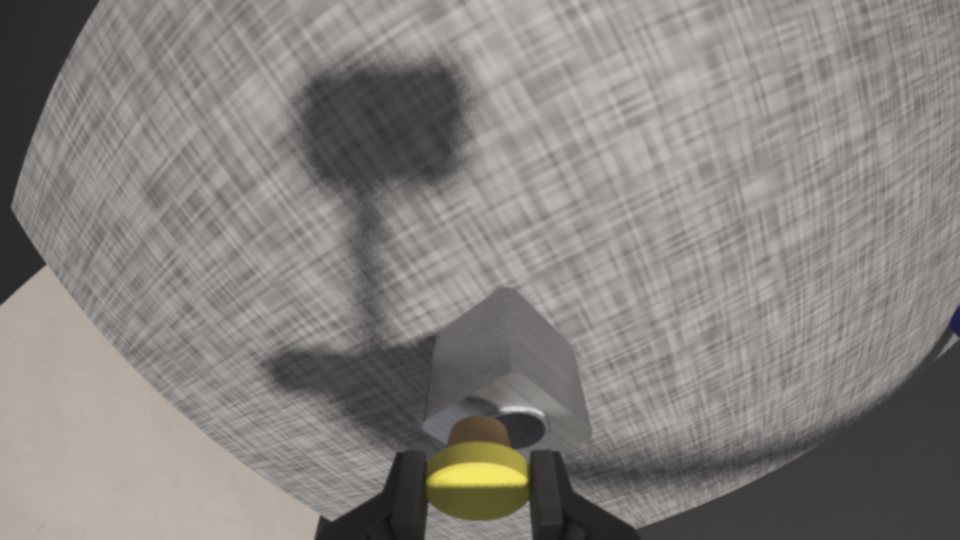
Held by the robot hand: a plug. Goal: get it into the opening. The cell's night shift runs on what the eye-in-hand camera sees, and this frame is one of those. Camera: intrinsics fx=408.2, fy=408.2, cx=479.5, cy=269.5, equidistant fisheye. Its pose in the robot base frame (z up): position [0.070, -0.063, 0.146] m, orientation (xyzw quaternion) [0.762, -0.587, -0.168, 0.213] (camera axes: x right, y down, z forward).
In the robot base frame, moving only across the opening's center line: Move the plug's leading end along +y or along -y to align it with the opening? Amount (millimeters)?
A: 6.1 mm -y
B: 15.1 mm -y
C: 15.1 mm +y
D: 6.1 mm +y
B
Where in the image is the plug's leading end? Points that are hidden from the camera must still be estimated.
(478, 435)
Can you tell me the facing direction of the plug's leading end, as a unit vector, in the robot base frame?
[-0.11, -0.03, -0.99]
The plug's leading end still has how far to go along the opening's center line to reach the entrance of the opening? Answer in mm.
7.3 mm
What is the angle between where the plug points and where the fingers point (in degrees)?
0
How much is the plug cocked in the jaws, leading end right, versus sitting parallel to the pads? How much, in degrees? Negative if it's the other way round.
0
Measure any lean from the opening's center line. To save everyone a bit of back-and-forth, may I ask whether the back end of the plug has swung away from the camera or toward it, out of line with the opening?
Toward
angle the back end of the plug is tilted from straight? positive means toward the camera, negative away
+7°
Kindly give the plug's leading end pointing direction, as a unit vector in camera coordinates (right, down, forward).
[0.01, -0.42, 0.91]
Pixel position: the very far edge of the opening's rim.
(513, 449)
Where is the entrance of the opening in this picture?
(513, 432)
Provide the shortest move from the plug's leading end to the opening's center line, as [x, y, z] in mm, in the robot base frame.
[-4.9, -15.1, 0.0]
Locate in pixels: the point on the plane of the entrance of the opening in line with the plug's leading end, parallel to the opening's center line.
(478, 419)
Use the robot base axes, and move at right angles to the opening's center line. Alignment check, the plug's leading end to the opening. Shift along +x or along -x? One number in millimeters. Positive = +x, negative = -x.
-4.9
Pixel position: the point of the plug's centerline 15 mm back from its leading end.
(478, 468)
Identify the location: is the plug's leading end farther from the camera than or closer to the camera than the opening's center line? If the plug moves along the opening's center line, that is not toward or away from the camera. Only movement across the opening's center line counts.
Closer
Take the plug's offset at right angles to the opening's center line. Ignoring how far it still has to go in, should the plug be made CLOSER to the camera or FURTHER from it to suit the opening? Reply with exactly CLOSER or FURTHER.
FURTHER
